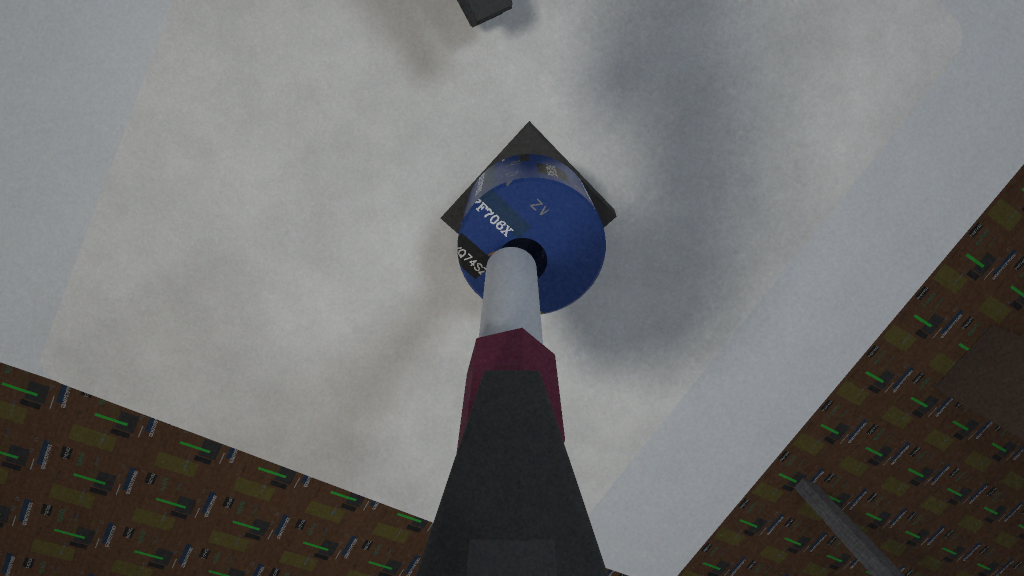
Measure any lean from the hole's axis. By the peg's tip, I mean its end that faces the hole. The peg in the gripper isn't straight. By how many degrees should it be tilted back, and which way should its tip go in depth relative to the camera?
3°, tip away from the camera
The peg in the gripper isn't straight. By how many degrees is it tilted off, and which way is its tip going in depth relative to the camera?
3°, tip toward the camera
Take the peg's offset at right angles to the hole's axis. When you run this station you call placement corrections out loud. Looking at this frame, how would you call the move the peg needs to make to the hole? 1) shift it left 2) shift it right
2
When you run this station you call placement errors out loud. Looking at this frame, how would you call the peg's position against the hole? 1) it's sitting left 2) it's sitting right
1
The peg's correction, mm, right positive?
5.8 mm
